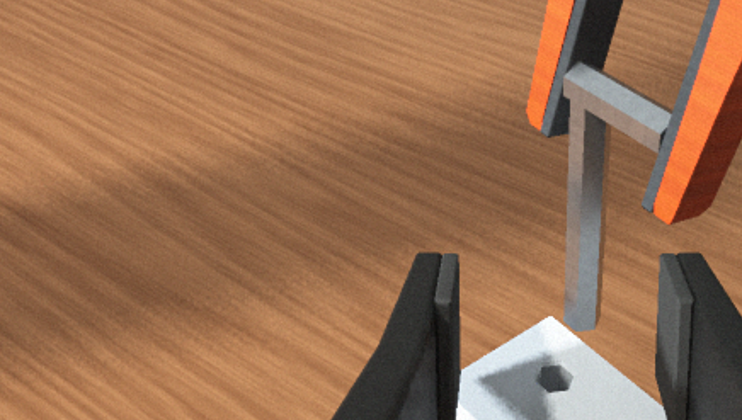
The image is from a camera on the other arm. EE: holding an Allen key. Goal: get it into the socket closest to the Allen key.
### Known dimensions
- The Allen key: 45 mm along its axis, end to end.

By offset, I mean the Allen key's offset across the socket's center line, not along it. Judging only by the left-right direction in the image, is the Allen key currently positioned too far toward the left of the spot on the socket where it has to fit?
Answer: No

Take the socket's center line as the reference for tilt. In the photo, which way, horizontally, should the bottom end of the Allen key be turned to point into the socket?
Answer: Left

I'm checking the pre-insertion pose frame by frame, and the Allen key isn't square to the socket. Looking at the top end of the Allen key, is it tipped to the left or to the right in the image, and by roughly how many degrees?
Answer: To the left, about 2.6°

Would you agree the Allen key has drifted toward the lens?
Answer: No
